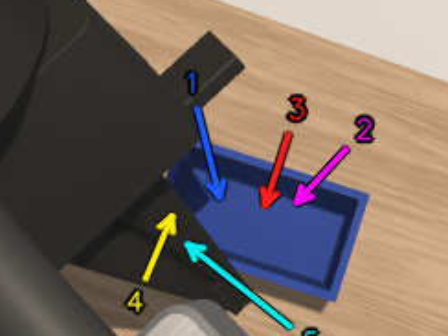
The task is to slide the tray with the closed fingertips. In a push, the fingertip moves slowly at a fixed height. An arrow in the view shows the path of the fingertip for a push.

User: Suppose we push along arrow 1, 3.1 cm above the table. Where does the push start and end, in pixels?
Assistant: From [197, 108] to [219, 197]

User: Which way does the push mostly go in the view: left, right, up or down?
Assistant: down

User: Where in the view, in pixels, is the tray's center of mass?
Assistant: [262, 217]

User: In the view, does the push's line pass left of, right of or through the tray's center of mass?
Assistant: Left of it

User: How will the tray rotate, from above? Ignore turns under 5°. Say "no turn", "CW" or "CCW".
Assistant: CCW
